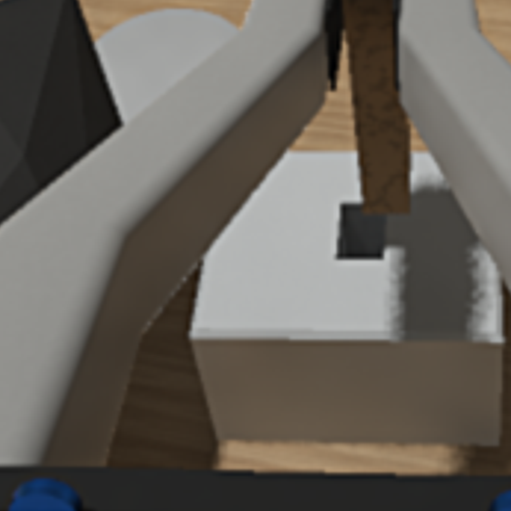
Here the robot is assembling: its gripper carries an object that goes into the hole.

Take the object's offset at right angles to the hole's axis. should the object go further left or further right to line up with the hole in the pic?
further left

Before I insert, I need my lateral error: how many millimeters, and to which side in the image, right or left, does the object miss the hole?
5 mm, right

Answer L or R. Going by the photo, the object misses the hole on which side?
R

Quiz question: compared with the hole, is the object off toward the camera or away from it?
Away from it

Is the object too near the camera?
No

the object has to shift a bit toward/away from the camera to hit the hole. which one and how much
toward, 1 mm
